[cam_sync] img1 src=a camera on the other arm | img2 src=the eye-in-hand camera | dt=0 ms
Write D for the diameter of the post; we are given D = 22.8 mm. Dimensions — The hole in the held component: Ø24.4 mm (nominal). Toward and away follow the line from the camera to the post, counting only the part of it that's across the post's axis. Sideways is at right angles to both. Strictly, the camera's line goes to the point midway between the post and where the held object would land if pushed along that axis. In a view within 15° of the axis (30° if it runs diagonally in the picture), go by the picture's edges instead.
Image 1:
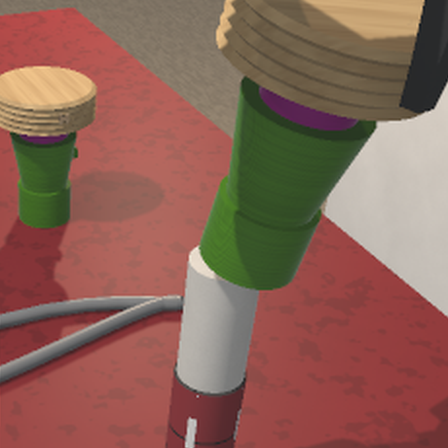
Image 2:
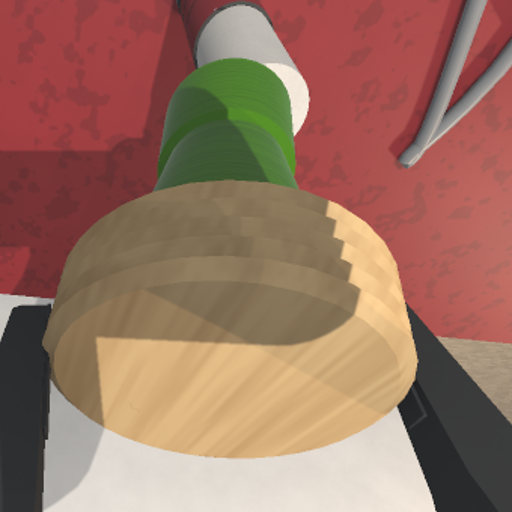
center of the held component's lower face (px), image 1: (247, 258)
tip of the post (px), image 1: (226, 260)
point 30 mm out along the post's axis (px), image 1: (239, 169)
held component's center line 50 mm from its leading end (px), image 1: (309, 100)
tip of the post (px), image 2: (261, 113)
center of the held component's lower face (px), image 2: (226, 122)
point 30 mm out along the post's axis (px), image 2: (289, 177)
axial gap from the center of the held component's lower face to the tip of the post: 6.2 mm
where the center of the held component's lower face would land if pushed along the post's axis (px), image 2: (222, 110)
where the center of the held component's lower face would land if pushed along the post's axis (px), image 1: (244, 276)
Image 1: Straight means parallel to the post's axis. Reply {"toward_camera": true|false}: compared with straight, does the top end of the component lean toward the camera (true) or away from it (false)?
{"toward_camera": true}
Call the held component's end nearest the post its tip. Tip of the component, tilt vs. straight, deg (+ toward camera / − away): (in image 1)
-3°
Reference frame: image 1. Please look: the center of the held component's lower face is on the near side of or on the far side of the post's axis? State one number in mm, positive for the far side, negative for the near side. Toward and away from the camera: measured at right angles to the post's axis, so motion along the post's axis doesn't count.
-7.7
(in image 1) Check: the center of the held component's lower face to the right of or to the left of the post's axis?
right
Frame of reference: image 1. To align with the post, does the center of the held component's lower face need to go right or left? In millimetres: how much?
left, 6.1 mm
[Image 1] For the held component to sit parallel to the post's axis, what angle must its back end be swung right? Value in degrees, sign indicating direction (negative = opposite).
-11
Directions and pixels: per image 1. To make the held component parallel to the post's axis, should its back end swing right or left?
left
